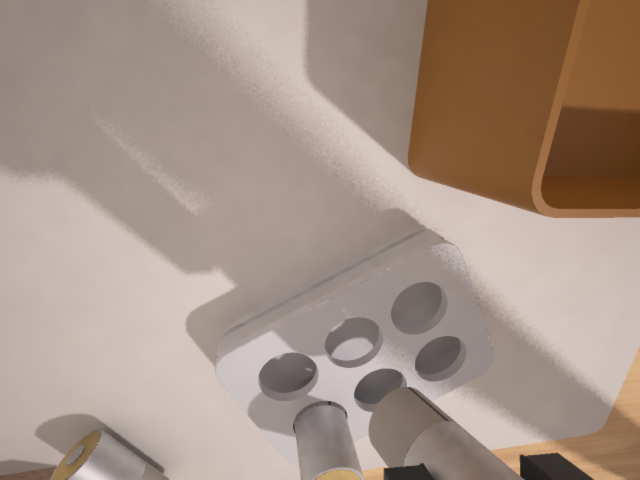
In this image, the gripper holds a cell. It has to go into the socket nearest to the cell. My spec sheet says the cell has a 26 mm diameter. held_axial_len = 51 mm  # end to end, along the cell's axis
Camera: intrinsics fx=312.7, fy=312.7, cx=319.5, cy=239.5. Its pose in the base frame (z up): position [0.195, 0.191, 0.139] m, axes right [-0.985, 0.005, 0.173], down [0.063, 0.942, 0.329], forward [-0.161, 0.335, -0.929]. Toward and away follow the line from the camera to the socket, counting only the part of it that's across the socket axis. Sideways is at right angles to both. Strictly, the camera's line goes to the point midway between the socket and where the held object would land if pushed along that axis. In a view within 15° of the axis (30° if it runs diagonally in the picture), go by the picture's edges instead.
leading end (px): (398, 420)
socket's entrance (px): (354, 343)
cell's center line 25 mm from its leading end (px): (449, 474)
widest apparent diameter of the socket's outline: 60 px
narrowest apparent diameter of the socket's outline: 48 px
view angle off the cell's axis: 49 deg
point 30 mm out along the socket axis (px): (376, 394)
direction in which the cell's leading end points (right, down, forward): [-0.36, -0.11, 0.92]
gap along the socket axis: 35.1 mm
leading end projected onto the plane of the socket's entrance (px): (368, 356)

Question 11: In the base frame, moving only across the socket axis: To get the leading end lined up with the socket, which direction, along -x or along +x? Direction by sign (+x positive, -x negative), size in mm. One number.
+7.3

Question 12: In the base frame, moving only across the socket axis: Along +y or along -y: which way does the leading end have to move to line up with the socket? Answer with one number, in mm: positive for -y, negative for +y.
+8.2

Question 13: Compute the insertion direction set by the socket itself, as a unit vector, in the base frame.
[0.00, 0.00, -1.00]

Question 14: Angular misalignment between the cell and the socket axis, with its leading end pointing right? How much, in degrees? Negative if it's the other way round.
-15

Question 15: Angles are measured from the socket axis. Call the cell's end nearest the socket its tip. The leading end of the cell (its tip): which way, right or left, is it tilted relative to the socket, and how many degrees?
Left, 15°

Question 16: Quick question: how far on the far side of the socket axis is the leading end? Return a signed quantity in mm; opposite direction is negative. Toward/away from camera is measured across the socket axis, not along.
+10.4

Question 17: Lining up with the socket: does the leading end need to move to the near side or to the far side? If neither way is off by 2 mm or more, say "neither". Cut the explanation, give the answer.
near side

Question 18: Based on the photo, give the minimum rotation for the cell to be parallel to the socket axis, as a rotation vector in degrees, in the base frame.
[-12, 12, 0]

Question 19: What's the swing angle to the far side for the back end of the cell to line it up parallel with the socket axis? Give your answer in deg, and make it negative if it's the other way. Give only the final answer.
+7

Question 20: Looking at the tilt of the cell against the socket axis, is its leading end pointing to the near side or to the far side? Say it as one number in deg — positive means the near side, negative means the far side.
-7
